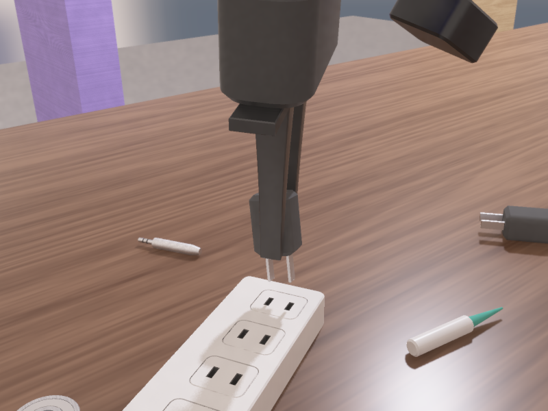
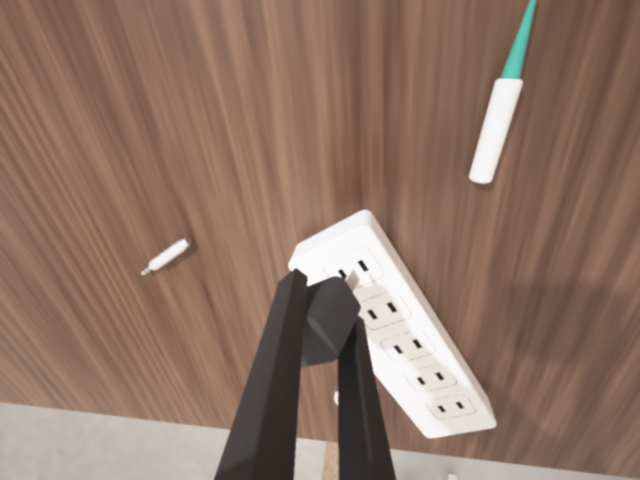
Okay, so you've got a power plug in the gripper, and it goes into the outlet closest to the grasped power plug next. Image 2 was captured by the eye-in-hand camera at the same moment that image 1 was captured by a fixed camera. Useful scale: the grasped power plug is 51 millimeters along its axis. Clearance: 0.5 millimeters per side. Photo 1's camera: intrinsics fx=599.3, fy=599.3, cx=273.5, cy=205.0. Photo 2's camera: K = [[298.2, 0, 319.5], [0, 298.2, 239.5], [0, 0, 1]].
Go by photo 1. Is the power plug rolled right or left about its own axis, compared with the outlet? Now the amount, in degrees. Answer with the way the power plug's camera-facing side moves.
right, 2.0°
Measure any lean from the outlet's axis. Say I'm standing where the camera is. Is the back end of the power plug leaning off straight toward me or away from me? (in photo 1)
Away
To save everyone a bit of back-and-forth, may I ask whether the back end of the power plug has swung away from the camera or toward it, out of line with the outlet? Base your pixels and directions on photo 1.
Away
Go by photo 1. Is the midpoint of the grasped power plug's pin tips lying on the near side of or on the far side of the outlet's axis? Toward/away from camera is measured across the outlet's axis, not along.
far side
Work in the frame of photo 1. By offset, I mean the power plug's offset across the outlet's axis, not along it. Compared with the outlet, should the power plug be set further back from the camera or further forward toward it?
Further forward
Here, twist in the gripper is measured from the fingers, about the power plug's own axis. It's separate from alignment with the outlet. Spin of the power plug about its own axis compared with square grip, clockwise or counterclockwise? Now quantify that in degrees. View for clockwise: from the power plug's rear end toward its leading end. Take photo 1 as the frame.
clockwise, 6.9°
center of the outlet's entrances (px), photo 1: (279, 303)
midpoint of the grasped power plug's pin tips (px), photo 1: (281, 280)
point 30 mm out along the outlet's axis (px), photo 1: (278, 258)
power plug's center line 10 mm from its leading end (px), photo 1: (279, 263)
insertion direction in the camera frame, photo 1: [0.02, 0.91, 0.42]
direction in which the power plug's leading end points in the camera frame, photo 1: [0.10, 0.98, 0.18]
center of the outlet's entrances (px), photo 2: (353, 270)
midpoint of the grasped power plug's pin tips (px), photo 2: (345, 278)
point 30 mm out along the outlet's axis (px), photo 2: (348, 308)
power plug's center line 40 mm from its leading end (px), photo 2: (312, 329)
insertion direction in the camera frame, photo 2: [0.16, -0.49, 0.86]
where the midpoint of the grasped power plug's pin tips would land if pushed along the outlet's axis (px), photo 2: (347, 264)
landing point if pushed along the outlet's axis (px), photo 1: (281, 299)
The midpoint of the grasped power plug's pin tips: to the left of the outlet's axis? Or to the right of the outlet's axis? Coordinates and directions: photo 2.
left
